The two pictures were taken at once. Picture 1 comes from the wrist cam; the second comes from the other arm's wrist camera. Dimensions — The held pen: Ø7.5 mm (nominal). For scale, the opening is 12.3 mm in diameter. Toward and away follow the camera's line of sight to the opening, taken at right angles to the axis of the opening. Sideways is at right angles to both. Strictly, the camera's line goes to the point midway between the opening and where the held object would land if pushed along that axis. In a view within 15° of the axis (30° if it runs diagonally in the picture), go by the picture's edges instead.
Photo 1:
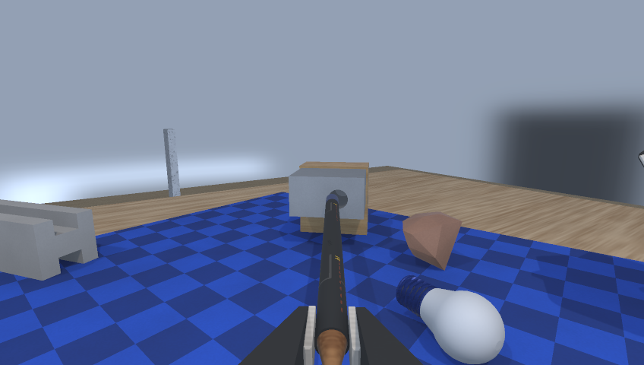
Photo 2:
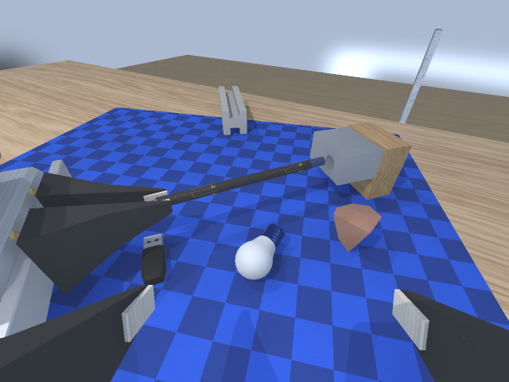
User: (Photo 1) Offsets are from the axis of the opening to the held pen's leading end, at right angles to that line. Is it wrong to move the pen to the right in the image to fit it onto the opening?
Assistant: No
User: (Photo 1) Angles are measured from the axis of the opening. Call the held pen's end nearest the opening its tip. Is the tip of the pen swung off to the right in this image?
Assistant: No.
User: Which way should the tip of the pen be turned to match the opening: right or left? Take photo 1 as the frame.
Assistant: Right
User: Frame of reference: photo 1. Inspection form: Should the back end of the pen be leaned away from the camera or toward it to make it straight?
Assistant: The back end should be leaned 4° away from the camera.
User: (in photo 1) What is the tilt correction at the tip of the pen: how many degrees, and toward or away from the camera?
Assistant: 4° toward the camera
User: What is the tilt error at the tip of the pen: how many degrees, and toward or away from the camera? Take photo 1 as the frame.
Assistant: 4° away from the camera
